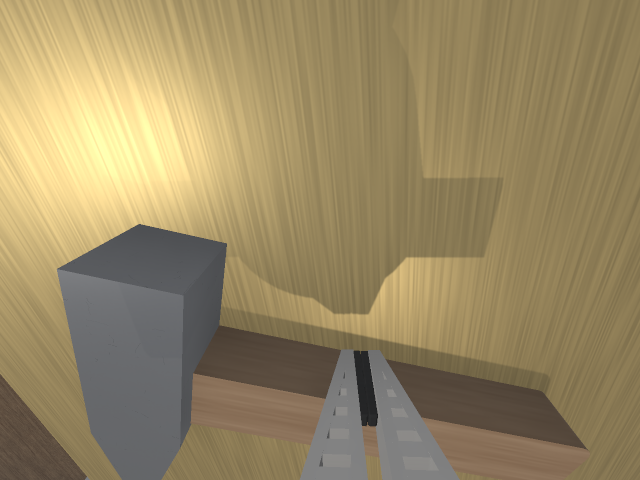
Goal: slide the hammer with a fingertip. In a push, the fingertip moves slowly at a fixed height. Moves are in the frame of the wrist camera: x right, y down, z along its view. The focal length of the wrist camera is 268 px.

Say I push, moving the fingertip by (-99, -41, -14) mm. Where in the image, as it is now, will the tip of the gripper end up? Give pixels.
(30, 236)

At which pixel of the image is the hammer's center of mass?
(179, 368)

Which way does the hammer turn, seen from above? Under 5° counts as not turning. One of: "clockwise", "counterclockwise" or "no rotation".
counterclockwise

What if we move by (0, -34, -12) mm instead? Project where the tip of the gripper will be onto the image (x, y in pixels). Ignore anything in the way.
(366, 258)
